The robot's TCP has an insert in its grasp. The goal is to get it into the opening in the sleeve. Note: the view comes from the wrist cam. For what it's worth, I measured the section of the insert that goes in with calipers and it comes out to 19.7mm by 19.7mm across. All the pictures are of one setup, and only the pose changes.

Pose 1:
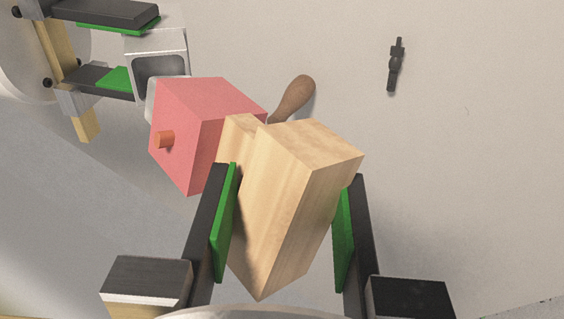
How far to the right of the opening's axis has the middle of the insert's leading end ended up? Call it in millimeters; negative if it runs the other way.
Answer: 0.2
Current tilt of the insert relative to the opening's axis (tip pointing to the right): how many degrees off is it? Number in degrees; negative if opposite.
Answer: -24
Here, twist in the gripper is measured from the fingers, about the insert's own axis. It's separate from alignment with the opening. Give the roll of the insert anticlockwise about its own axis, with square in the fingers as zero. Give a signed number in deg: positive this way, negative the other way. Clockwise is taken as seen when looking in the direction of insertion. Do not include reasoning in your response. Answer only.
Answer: -19
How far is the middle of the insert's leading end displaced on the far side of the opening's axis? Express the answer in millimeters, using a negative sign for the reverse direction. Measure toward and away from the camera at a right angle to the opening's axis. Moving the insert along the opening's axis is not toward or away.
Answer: 3.2
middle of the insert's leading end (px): [162, 91]
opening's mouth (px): [161, 79]
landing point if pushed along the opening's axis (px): [162, 85]

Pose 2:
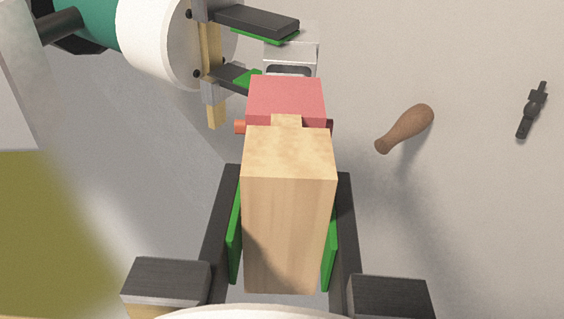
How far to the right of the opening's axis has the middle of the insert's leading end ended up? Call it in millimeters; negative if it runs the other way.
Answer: -1.8
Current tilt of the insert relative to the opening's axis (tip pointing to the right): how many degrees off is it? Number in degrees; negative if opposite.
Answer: -3
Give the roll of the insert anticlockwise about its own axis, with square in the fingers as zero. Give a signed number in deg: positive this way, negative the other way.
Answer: 0
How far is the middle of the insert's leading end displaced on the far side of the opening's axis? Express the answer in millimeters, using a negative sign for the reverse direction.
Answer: -0.3
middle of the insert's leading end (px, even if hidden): [283, 87]
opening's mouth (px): [288, 85]
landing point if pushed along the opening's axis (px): [284, 84]

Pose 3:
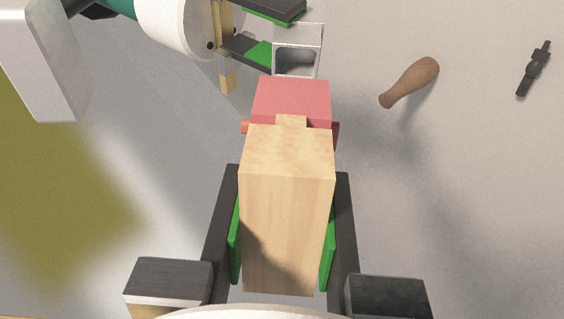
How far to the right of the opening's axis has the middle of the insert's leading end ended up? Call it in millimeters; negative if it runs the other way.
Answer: 0.3
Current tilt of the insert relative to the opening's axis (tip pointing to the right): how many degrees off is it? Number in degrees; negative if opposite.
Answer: -1
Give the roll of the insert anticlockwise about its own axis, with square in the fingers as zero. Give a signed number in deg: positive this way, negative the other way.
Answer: 0
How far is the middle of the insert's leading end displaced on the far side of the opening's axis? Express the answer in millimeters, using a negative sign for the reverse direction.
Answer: -4.3
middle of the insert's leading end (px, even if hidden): [293, 89]
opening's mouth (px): [295, 65]
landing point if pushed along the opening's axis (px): [296, 58]

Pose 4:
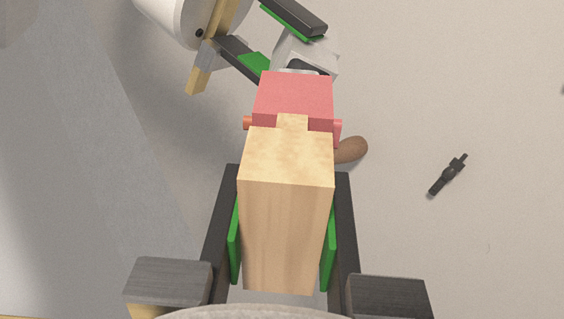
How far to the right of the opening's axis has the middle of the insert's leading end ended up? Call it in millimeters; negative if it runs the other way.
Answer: -2.7
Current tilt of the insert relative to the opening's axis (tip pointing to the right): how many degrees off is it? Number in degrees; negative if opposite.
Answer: 1
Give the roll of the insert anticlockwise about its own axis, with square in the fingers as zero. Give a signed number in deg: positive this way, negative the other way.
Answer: 0
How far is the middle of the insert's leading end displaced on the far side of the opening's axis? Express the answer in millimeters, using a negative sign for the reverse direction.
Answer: -1.4
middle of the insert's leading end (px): [296, 83]
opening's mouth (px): [302, 84]
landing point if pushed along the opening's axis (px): [296, 81]

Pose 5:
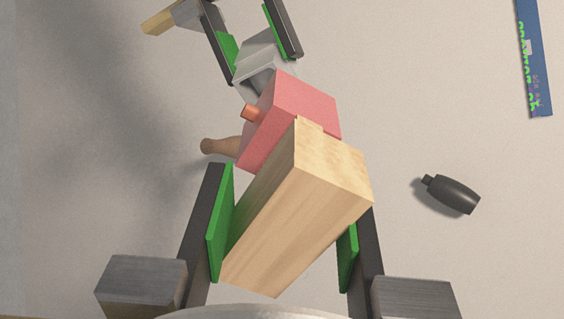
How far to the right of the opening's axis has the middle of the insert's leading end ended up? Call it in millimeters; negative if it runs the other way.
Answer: 11.5
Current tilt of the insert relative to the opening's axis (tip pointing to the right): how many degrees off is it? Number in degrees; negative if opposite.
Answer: -2
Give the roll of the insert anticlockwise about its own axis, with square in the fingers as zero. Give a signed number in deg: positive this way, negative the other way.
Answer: -26
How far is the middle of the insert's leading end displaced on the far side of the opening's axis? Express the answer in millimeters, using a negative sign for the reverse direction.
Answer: -8.7
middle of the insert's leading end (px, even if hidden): [288, 91]
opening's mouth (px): [264, 91]
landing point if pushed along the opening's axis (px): [289, 79]

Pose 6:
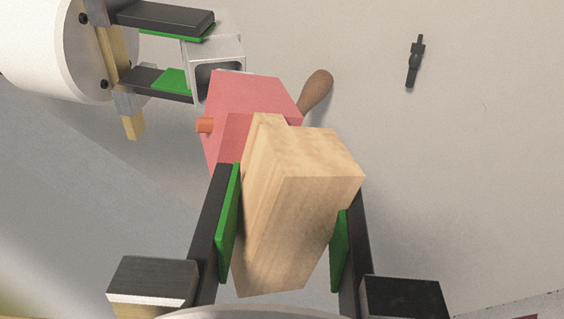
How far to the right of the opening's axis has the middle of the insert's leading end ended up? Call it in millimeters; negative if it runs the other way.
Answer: 3.8
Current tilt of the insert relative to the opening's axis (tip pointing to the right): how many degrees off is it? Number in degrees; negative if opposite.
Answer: -2
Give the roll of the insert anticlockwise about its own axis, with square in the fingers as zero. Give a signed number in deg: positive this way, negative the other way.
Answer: -14
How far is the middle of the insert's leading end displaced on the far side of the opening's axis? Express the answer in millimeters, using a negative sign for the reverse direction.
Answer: 1.6
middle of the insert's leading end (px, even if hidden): [229, 84]
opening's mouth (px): [219, 83]
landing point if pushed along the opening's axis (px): [228, 83]

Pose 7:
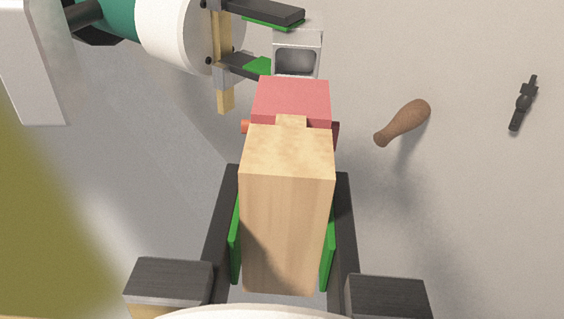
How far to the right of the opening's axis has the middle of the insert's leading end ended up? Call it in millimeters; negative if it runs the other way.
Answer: 0.0
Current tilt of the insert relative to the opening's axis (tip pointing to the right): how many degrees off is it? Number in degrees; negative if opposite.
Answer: 0
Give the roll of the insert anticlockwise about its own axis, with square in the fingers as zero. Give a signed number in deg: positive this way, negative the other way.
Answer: 0
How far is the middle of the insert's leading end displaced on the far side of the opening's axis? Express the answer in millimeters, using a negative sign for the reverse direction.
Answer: 0.0
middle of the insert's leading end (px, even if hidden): [293, 89]
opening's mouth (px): [294, 68]
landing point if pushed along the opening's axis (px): [294, 68]

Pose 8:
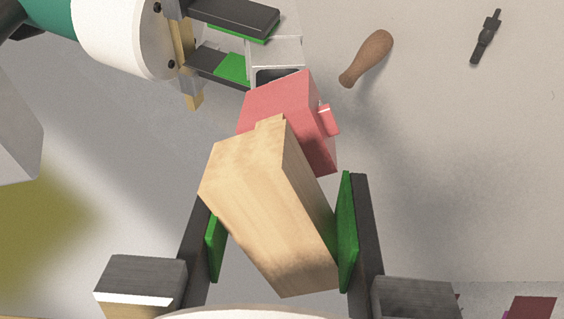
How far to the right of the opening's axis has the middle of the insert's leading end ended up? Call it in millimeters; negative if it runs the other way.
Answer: 6.8
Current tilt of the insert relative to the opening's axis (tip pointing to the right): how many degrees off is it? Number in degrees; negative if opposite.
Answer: 8
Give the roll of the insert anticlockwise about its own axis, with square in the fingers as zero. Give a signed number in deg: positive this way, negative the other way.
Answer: 27
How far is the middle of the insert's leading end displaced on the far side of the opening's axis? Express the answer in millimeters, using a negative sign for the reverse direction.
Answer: -0.2
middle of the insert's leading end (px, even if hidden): [293, 89]
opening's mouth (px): [277, 86]
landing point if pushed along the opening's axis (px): [291, 83]
